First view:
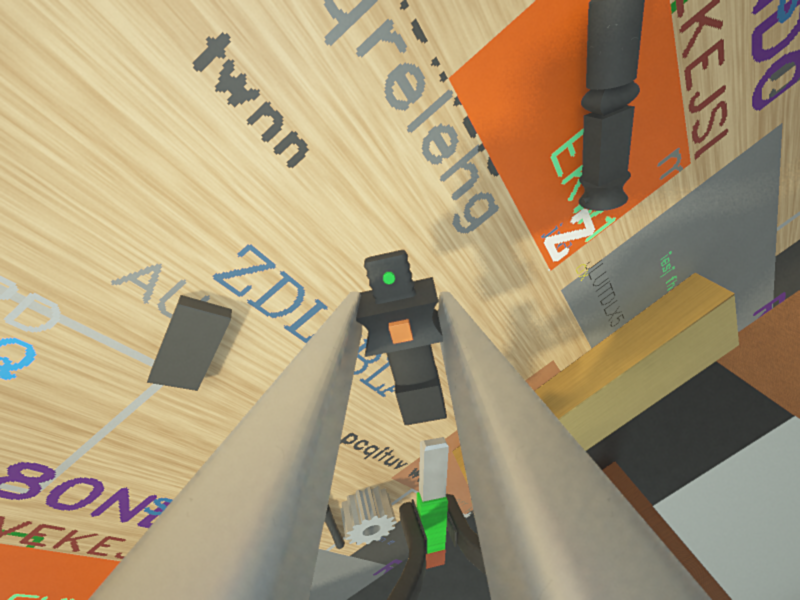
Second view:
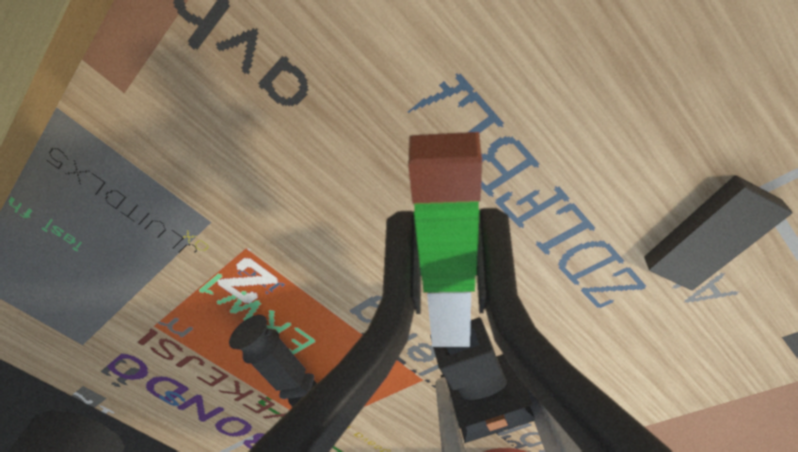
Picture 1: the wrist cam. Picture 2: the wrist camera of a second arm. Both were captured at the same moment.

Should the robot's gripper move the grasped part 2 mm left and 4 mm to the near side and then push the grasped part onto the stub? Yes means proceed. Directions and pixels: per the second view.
No. Swing the grasped part's tail end 13° left, pivoting on its leading end. Turn it 14° counterclockwise, as seen from its tail end. Then make that move, and guide it straight on.
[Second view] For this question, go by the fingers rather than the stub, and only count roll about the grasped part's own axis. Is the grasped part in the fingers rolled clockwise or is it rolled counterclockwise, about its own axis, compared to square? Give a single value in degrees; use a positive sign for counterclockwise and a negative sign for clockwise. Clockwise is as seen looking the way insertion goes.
0
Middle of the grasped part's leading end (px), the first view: (424, 411)
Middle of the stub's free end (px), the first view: (434, 441)
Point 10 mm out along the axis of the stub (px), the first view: (435, 418)
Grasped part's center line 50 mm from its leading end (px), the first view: (391, 281)
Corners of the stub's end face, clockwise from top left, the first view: (423, 440), (442, 437), (445, 443), (426, 446)
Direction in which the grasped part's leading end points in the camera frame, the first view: [0.22, 0.88, 0.42]
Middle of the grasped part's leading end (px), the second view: (460, 342)
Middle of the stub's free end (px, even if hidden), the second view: (450, 338)
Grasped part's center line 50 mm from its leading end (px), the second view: (494, 409)
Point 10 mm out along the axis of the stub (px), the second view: (451, 357)
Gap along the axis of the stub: 10 mm
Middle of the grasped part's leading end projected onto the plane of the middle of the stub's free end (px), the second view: (460, 323)
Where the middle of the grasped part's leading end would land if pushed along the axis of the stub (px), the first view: (424, 434)
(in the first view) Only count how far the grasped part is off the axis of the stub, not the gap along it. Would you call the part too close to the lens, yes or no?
No
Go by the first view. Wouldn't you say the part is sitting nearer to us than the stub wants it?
No
